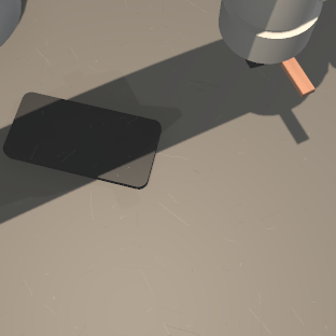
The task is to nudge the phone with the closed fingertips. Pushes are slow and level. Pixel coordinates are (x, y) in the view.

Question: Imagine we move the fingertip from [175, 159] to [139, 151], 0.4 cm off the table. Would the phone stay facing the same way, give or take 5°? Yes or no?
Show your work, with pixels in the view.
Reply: In the view, it goes mostly left.
The center of mass is at [83, 139].
The push's line passes through the center of mass.
Pushing left, through the center of mass, slides it with almost no turn.
Answer: Yes
